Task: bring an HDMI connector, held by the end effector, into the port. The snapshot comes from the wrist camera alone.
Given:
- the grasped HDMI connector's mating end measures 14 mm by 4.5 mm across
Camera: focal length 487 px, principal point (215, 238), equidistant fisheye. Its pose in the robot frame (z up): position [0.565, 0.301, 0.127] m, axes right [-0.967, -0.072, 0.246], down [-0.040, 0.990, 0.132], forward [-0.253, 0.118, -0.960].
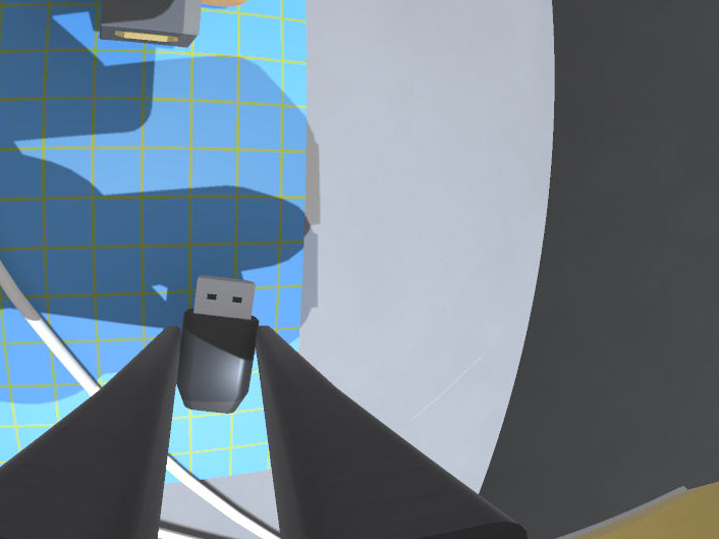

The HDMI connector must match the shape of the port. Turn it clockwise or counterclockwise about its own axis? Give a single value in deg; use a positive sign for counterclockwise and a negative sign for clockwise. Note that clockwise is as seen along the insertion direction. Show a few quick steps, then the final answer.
Across its tip, its midline runs from (197, 275) to (254, 282)
Matched to the port, that would run from (198, 277) to (253, 281)
So it's rolled about 14° counterclockwise
Answer: -14
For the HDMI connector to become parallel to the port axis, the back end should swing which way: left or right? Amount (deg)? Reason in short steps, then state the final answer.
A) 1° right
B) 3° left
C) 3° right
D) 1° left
Tip at (226, 279)
30 mm back along its center line: (211, 391)
If it were straight, that would be at (217, 391)
The difference has a component of 5.8 px left
At about 3.86 px/mm, that's 5.8 / 3.86 = 1.5 mm
Its back end leans asin(1.5 / 30) = 3° that way, so its tip points right
Answer: C
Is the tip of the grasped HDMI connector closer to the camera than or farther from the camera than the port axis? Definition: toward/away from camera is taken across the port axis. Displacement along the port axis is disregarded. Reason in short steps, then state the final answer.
Tip at (226, 279), port at (146, 36)
Gap along the axis ≈ 55.2 mm
Pushed straight in, it lands at (243, 52)
Its miss has a component of 9.1 px farther from the camera
Scale that way ≈ 1.14 px/mm
Offset = 9.1 / 1.14 = 8.0 mm
Answer: farther
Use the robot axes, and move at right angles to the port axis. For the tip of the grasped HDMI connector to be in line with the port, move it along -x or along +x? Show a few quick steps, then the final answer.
Move right ≈ -22.6 mm, along [-0.98, 0.00, 0.19]
Move farther from the camera ≈ -8.0 mm, along [-0.19, 0.00, -0.98]
x: -22.6 × -0.98 + -8.0 × -0.19 = 23.7 mm
Answer: +x
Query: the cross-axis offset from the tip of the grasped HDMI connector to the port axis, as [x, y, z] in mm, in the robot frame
[23.7, 0.0, 3.6]
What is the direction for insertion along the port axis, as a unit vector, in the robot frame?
[0.00, -1.00, 0.00]
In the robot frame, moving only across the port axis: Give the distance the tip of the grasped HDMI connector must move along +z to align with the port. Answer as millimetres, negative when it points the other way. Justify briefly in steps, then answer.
Move right ≈ -22.6 mm, along [-0.98, 0.00, 0.19]
Move farther from the camera ≈ -8.0 mm, along [-0.19, 0.00, -0.98]
z: -22.6 × 0.19 + -8.0 × -0.98 = 3.5 mm
Answer: 3.5
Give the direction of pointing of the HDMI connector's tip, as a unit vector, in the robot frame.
[-0.05, -1.00, 0.00]
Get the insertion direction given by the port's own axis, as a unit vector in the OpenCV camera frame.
[0.07, -0.99, -0.12]
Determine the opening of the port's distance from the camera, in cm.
11.3 cm
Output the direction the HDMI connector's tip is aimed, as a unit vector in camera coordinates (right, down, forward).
[0.12, -0.99, -0.11]
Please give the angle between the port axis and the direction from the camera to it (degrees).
74°
